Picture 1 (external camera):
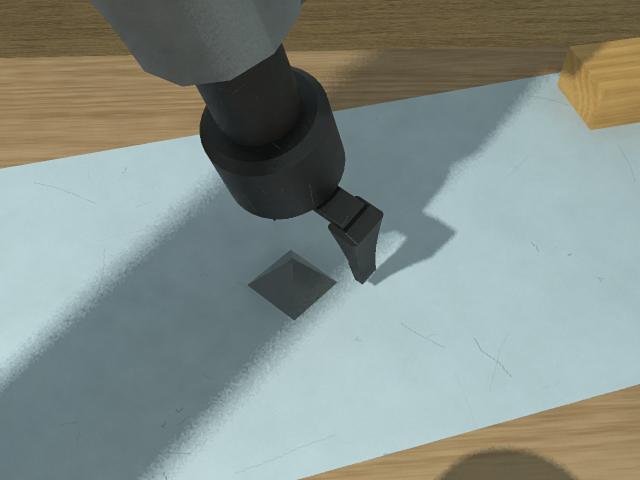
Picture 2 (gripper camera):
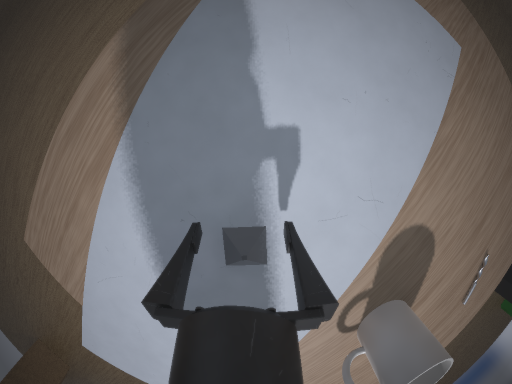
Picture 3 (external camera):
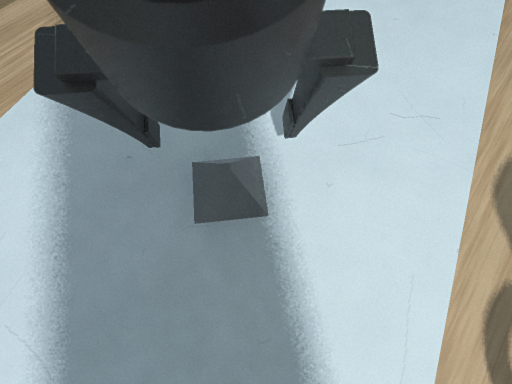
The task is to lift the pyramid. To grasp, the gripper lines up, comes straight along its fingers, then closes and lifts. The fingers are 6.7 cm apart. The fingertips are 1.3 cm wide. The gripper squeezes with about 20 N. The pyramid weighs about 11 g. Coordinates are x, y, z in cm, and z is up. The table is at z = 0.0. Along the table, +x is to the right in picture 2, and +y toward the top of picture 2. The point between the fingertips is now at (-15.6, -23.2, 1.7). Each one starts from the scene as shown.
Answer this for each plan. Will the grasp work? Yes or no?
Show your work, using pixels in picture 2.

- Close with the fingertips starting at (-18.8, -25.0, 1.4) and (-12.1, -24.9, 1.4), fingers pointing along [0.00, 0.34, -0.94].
Open fingertips: (205, 245) and (284, 244)
Their height above the table: 1.4 cm
Way in: clear.
The fingers overlap it by 1.0 cm from their tips.
They meet a corner or a slope.
That's too steep for friction to hold.
Answer: No

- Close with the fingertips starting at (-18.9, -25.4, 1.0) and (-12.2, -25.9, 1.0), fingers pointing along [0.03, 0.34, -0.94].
Open fingertips: (205, 248) and (281, 253)
Their height above the table: 1.0 cm
Way in: clear.
The fingers overlap it by 1.1 cm from their tips.
They meet a corner or a slope.
That's too steep for friction to hold.
Answer: No
